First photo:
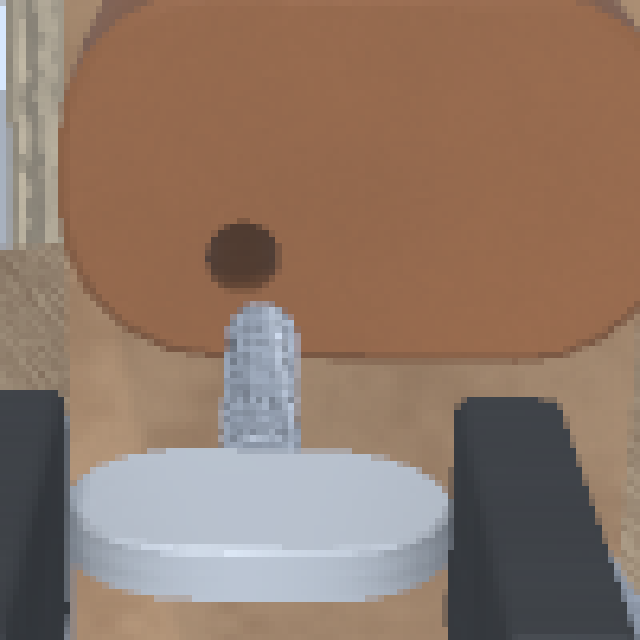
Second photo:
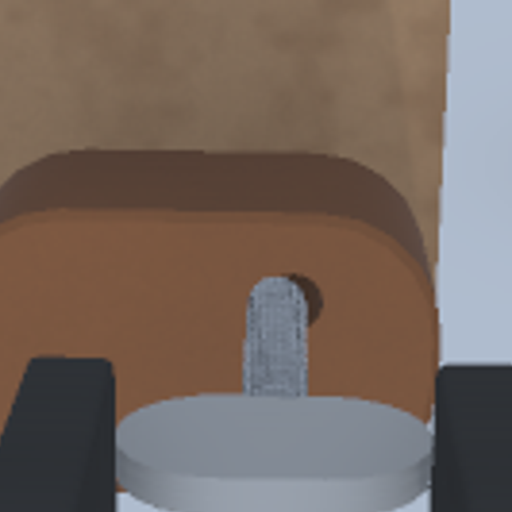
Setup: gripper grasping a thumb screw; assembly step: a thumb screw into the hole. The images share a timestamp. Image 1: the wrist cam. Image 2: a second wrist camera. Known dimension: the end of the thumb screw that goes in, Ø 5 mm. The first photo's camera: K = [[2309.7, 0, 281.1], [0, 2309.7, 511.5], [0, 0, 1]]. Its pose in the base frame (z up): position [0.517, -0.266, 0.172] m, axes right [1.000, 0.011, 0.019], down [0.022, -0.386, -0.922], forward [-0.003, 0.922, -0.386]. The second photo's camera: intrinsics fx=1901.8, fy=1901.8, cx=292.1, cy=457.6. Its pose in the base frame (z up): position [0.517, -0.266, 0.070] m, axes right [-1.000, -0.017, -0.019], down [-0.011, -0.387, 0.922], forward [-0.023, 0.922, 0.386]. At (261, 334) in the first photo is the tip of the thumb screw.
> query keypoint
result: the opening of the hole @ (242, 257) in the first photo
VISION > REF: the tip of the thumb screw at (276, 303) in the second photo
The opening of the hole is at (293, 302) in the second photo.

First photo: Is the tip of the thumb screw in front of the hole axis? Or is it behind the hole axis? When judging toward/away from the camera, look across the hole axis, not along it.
behind

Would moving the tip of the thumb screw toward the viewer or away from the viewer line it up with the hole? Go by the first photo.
toward

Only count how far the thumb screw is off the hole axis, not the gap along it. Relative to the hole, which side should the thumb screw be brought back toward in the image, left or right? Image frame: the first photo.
Left

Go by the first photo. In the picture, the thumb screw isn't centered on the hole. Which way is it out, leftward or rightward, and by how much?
Rightward, 2 mm

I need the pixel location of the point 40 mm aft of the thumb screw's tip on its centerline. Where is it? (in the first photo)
(257, 565)

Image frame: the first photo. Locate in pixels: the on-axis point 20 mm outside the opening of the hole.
(238, 344)

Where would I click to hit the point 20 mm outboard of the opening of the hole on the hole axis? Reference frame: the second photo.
(293, 379)

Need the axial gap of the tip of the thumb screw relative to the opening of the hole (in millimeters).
9 mm

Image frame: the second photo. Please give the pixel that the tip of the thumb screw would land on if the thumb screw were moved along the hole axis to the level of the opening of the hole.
(276, 271)

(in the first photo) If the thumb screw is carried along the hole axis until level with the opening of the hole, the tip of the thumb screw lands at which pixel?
(262, 295)
